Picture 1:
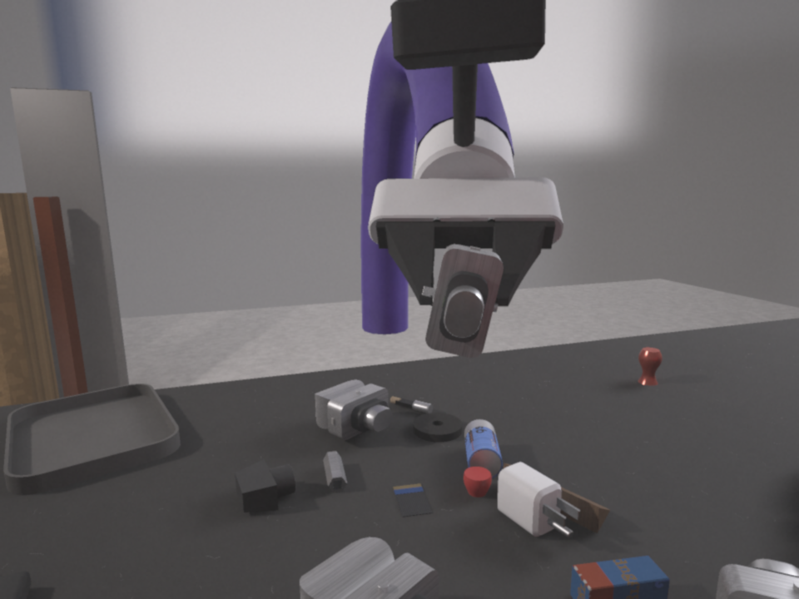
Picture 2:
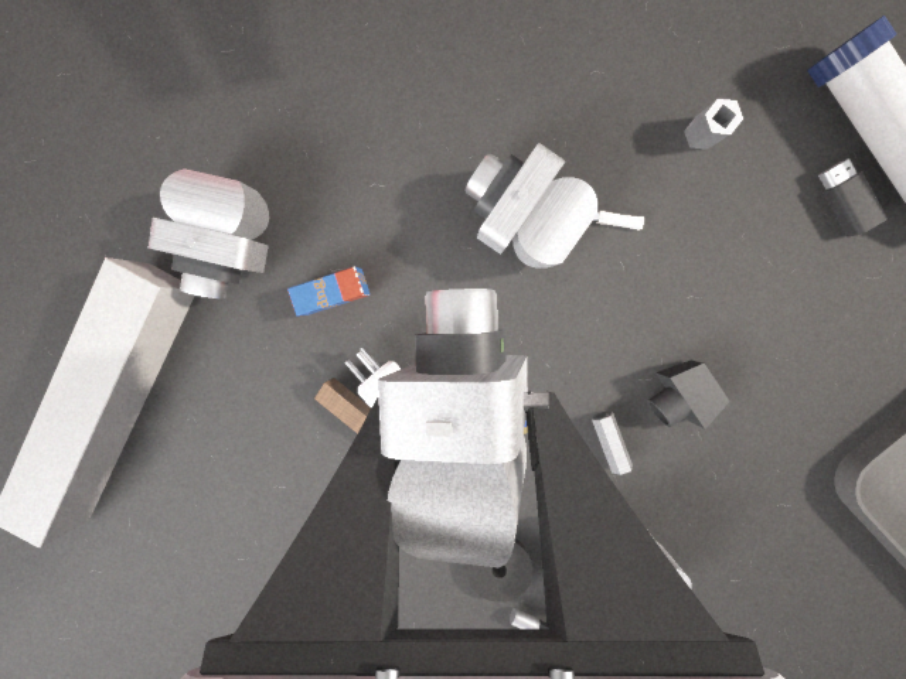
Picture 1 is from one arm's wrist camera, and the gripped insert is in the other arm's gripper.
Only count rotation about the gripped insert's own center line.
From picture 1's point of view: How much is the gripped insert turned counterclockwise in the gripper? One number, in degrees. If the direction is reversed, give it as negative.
-12
